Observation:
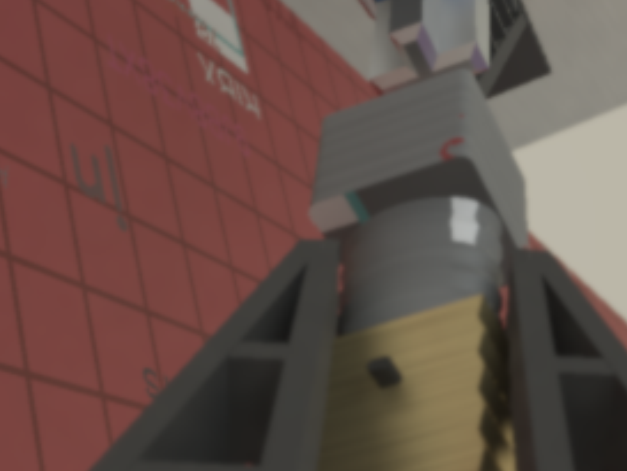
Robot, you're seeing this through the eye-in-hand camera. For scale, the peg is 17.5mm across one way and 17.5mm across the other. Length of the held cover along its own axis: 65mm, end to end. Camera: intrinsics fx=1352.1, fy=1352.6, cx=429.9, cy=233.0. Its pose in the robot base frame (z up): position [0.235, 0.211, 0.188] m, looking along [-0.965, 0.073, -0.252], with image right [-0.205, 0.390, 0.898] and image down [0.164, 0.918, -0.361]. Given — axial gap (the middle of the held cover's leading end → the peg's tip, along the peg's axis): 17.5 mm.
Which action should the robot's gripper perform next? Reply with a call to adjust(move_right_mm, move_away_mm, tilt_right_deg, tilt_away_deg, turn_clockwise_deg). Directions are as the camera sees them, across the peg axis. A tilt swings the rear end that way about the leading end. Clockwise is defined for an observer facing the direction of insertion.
adjust(0.0, -0.3, 0, 0, 0)

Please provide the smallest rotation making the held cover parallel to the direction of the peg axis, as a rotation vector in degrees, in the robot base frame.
[0, 0, 0]

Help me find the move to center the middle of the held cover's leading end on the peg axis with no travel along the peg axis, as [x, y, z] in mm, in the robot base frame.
[0.2, -0.2, 0.2]

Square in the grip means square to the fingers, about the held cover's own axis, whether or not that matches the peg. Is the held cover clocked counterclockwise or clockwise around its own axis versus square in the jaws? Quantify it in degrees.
Counterclockwise, 26.1°

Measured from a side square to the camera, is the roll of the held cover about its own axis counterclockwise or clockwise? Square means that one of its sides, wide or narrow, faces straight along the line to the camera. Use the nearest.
Counterclockwise

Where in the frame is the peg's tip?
(428, 79)

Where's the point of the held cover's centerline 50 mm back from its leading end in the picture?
(413, 423)

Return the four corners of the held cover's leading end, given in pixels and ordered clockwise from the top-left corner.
(317, 117), (468, 64), (529, 186), (386, 232)

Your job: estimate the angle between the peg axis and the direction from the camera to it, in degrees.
34.1°

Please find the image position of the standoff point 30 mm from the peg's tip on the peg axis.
(423, 207)

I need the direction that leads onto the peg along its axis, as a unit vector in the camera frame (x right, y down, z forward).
[0.02, -0.65, 0.76]

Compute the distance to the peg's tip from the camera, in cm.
20.3 cm

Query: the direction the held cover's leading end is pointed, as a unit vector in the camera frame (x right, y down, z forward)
[0.02, -0.65, 0.76]

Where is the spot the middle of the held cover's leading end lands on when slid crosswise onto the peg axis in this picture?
(425, 150)

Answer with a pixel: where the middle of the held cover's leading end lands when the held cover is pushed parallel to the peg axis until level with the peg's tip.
(428, 81)

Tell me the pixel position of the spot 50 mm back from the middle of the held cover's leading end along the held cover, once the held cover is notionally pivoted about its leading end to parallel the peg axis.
(413, 422)
